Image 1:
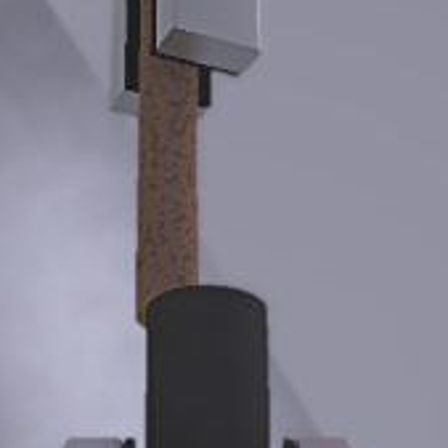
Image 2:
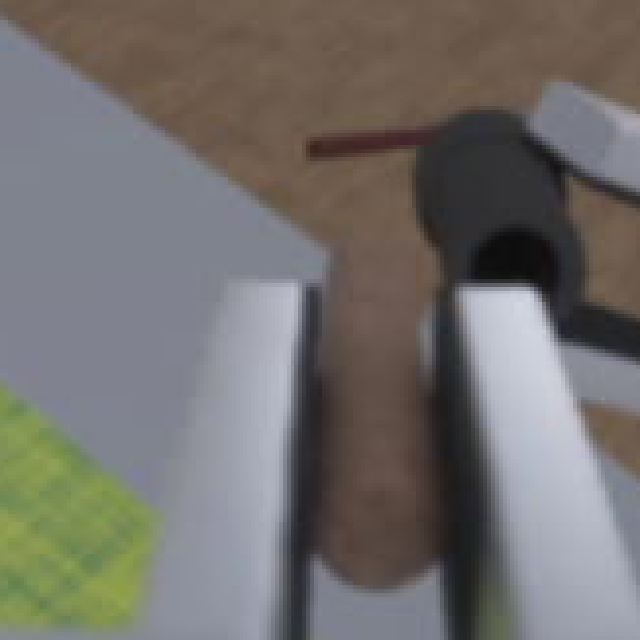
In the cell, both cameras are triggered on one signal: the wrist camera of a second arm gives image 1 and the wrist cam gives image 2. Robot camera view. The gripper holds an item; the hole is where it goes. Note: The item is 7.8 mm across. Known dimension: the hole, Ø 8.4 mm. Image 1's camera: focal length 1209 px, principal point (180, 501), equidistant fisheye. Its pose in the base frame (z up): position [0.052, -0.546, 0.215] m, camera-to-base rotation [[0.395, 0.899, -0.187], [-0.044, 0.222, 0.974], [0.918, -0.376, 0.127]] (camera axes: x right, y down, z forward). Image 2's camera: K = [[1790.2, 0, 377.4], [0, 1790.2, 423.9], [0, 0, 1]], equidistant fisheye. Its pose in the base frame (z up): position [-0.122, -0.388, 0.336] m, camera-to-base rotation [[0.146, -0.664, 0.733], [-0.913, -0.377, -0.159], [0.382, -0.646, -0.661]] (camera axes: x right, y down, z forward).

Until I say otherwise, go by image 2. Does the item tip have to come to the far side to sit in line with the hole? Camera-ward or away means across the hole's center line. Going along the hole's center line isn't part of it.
Yes
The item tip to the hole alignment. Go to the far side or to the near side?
Far side
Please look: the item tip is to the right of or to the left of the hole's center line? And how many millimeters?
13 mm left
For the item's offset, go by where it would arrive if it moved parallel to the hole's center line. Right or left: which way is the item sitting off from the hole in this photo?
left
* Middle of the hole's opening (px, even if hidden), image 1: (207, 307)
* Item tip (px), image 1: (166, 324)
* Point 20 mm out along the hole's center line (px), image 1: (206, 150)
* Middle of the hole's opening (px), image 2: (515, 272)
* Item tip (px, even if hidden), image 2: (370, 265)
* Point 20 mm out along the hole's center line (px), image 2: (536, 339)
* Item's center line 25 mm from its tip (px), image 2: (373, 353)
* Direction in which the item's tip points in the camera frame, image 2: [-0.01, -0.35, 0.94]
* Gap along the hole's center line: 3 mm
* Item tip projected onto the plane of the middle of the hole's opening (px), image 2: (370, 257)
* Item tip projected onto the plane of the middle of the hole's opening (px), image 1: (166, 346)
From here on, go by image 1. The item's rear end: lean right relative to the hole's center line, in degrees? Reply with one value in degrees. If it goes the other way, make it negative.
0
